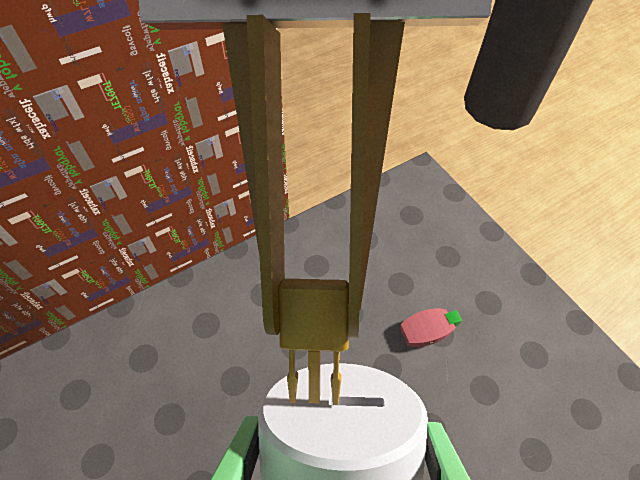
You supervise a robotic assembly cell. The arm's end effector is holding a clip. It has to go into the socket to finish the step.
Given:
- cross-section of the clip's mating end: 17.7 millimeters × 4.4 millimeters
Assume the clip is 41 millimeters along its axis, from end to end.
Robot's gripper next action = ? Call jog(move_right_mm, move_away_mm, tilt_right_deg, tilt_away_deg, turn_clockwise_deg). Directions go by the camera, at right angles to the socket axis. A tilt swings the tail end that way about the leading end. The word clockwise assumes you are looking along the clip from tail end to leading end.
jog(14.0, 1.7, 0, 0, -1)

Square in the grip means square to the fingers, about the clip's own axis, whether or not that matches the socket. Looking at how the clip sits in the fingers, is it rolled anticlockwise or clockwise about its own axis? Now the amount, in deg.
0.0°

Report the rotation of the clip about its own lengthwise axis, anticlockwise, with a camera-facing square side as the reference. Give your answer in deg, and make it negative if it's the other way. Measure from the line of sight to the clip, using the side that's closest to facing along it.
-5.0

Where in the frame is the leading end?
[314, 400]

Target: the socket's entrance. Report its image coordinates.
[356, 401]

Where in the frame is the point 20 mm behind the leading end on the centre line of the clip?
[314, 345]

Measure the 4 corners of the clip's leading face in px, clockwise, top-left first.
[291, 395], [338, 397], [338, 405], [289, 403]

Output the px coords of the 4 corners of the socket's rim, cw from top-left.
[329, 396], [383, 397], [385, 406], [328, 405]

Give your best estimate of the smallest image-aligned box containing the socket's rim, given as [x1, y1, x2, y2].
[328, 396, 385, 406]

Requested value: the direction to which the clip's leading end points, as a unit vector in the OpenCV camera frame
[0.00, 0.96, 0.26]

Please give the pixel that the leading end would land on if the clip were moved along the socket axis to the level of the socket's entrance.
[314, 403]
